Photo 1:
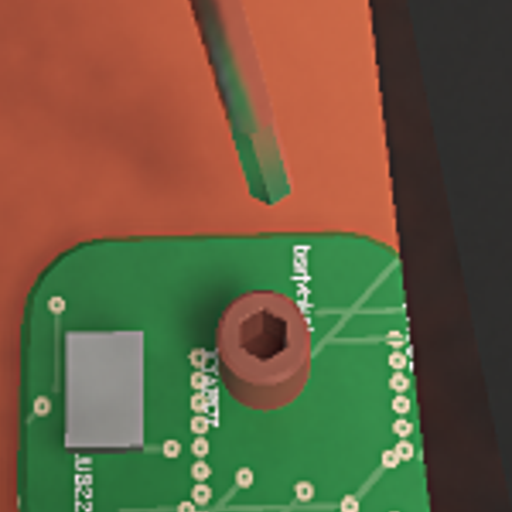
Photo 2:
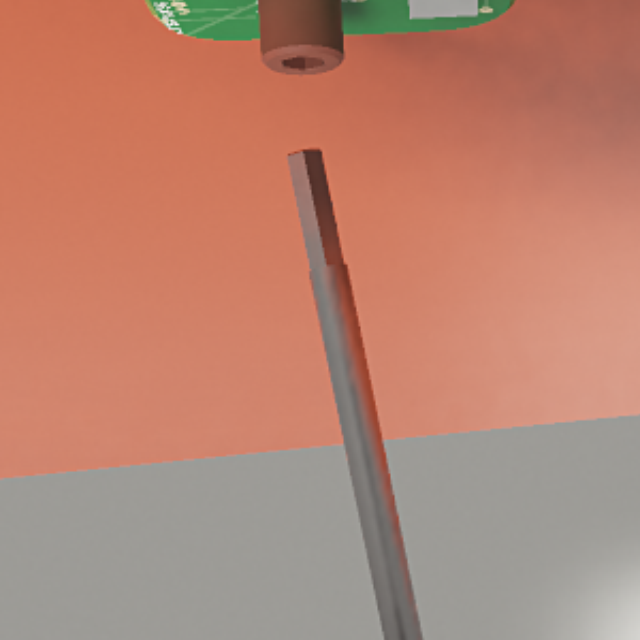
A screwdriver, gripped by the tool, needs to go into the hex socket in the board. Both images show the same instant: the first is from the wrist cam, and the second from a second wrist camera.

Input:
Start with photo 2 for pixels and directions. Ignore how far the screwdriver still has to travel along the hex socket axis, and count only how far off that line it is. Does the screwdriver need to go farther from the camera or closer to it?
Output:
Closer to the camera, by 8.8 mm.
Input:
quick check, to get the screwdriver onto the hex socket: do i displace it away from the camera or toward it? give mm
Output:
toward the camera, 8.8 mm
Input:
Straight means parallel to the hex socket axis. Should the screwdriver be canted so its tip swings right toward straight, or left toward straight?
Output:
Right
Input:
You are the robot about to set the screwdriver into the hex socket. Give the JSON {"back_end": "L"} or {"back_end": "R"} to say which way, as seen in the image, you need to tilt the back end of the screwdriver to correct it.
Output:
{"back_end": "L"}
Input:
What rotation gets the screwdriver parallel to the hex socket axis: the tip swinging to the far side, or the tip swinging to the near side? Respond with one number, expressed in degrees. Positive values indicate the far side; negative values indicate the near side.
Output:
4
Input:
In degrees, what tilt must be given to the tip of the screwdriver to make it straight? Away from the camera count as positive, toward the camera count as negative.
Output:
+4°
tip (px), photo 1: (271, 185)
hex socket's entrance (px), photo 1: (263, 334)
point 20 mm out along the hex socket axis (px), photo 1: (260, 211)
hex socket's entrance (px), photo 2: (303, 63)
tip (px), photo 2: (304, 152)
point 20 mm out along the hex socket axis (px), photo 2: (317, 312)
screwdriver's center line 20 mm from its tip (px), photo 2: (351, 382)
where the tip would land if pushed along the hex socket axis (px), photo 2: (300, 96)
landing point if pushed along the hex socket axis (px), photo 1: (271, 214)
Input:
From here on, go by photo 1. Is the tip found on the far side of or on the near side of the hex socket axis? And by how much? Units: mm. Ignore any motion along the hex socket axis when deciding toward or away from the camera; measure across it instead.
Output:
8.7 mm to the far side
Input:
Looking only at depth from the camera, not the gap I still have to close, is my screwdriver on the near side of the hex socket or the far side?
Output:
It's on the far side.
